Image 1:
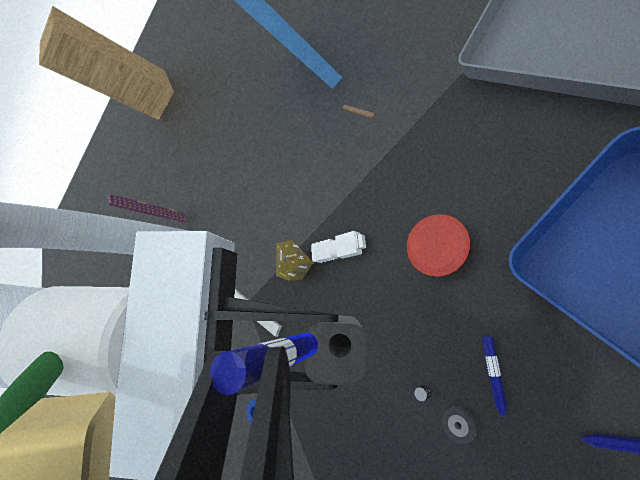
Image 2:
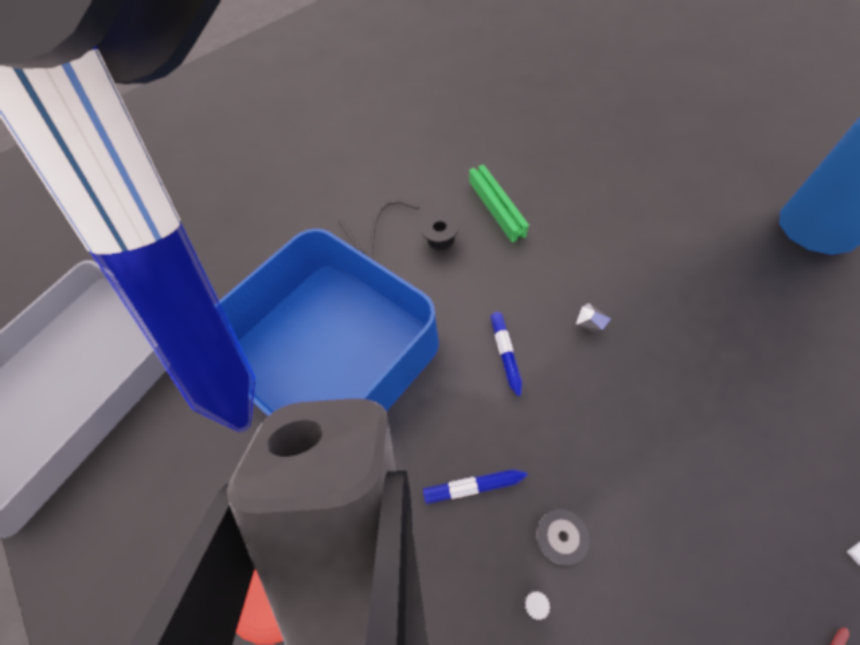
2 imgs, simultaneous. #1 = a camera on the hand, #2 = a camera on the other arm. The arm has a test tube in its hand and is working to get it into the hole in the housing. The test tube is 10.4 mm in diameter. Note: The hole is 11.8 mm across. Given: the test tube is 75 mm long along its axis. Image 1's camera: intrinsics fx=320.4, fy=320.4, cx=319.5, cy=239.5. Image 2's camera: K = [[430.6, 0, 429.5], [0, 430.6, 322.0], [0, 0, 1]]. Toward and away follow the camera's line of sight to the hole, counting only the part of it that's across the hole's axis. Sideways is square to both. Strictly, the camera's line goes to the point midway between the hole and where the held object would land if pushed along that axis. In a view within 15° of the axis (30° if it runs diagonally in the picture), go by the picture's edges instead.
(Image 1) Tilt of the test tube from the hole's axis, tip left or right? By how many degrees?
right, 12 degrees
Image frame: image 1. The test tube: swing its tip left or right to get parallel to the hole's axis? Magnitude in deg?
left, 12 degrees
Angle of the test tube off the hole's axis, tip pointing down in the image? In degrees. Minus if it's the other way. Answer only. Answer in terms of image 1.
1
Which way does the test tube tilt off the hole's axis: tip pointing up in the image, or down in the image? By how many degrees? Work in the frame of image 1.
down, 1 degree
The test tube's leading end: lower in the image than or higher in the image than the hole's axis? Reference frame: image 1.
higher
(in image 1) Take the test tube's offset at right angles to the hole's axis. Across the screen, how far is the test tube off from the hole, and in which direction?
12.5 mm to the left
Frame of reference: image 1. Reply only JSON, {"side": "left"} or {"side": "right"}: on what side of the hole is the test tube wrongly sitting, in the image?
{"side": "left"}
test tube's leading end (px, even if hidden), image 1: (313, 342)
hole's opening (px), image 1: (339, 345)
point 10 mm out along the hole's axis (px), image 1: (339, 348)
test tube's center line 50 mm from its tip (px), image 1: (268, 358)
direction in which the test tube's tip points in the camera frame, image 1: [0.27, 0.20, 0.94]
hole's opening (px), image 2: (295, 437)
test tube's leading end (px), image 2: (243, 426)
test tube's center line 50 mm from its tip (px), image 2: (73, 122)
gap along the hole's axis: 13.5 mm
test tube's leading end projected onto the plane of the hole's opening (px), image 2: (262, 483)
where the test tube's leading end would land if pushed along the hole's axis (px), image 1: (315, 339)
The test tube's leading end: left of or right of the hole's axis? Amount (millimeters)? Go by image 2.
left, 8.2 mm
